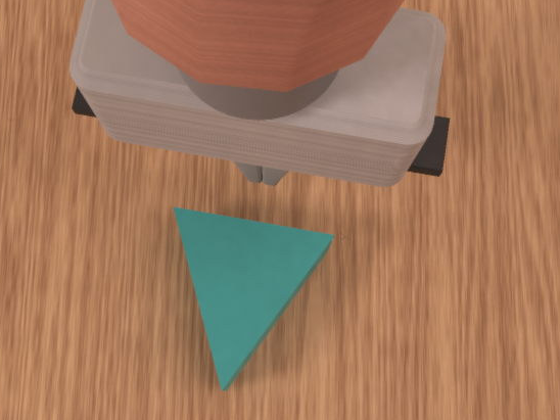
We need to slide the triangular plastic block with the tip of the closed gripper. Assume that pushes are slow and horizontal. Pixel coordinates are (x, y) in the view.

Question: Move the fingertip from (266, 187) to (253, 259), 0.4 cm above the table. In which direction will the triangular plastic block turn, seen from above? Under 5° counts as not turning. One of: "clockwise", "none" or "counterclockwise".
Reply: none
